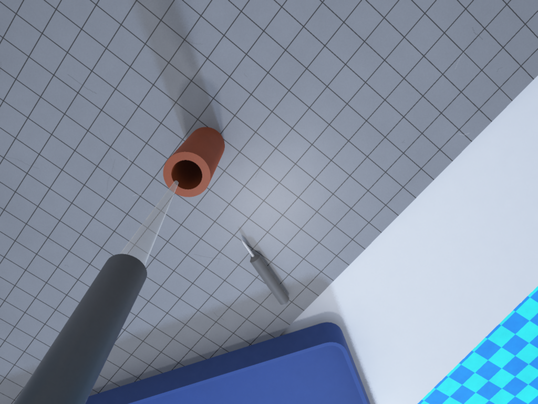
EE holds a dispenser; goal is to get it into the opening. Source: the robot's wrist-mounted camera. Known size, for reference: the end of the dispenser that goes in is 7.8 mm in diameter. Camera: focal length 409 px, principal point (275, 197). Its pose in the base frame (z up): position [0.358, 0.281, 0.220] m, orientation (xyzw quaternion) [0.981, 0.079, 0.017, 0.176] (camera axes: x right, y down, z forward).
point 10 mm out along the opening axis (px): (181, 182)
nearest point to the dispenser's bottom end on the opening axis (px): (176, 190)
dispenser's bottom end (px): (176, 182)

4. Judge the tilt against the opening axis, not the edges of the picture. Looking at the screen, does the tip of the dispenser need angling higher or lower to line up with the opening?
Lower

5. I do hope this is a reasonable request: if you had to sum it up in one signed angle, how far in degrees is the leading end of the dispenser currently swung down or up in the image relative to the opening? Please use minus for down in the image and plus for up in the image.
+8°

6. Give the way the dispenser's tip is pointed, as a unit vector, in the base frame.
[0.02, 0.15, -0.99]
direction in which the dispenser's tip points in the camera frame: [0.04, -0.48, 0.88]

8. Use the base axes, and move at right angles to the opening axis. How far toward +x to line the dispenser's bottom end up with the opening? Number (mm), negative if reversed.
0

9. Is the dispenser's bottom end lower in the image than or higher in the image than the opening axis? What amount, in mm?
higher, 3 mm

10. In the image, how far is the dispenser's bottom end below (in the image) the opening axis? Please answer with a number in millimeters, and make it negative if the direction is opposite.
-3

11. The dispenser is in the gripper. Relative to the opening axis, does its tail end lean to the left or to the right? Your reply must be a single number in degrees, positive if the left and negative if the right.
3

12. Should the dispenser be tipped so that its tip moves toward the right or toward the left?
Its tip should move toward the left.

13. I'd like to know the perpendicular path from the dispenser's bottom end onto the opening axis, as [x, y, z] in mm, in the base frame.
[0.3, -3.1, 0.0]
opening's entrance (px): (186, 174)
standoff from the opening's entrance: 19 mm
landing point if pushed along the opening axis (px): (186, 167)
